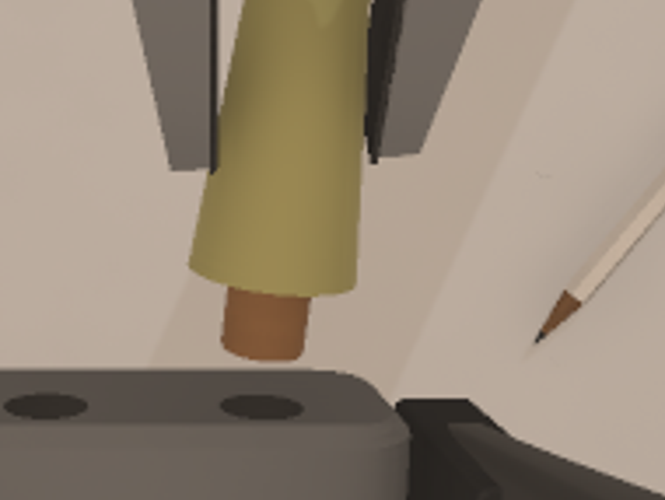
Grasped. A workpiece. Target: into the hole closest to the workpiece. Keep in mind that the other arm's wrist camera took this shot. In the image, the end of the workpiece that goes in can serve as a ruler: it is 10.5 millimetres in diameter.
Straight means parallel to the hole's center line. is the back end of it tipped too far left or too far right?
right
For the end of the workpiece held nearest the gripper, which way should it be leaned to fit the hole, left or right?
left
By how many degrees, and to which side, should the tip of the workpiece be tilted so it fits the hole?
5° to the right
